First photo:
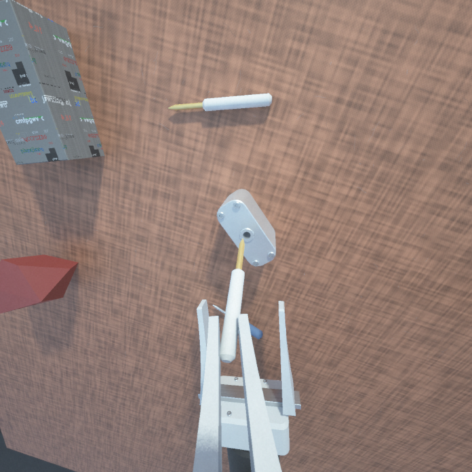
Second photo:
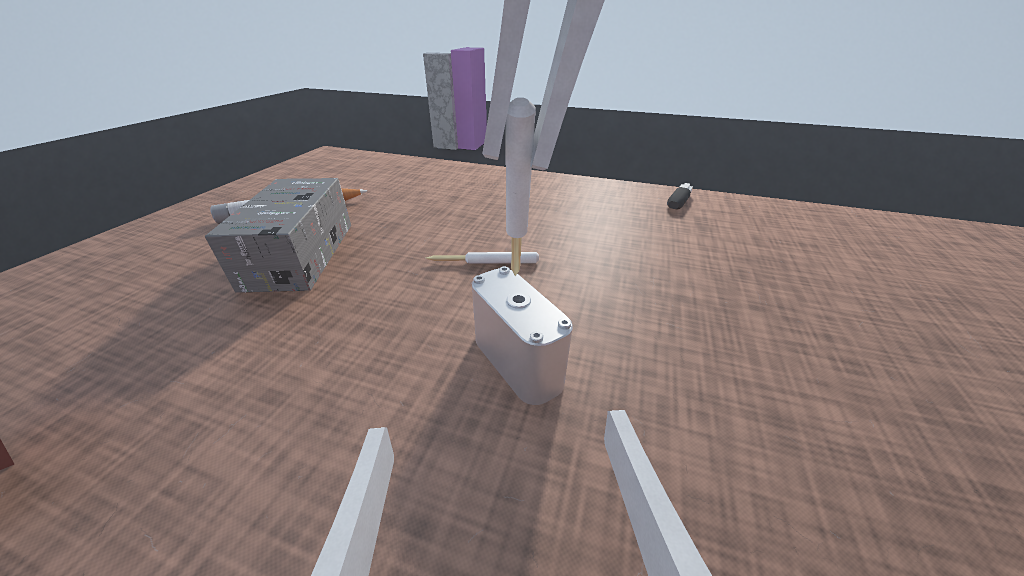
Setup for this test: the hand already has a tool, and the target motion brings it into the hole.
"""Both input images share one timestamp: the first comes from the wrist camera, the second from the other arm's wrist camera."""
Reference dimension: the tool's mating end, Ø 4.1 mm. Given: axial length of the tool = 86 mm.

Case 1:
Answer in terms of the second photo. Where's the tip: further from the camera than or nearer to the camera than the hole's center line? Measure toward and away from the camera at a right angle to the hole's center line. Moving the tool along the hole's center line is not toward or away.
further
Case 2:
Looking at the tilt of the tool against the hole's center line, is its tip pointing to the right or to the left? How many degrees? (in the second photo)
left, 1°
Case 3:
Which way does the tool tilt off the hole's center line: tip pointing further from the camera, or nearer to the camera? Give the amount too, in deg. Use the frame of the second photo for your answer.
further, 21°
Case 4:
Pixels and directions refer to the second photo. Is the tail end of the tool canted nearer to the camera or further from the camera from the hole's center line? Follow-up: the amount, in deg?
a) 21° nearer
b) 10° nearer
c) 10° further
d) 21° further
a
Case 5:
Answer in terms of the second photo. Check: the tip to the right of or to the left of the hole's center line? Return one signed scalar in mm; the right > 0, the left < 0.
-1.8
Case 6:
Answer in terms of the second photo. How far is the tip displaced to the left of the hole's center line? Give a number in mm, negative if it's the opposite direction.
1.8
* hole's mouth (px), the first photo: [246, 235]
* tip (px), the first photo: [242, 238]
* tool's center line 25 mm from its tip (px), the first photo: [239, 264]
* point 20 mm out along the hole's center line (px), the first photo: [244, 246]
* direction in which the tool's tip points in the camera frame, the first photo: [0.12, -0.70, 0.70]
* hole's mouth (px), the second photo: [518, 299]
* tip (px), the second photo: [515, 275]
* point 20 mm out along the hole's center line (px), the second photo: [519, 264]
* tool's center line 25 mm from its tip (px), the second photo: [516, 241]
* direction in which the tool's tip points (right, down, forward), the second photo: [-0.01, 0.54, 0.84]
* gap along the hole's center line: 12.1 mm
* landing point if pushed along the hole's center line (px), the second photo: [515, 295]
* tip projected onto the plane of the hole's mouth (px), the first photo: [244, 232]
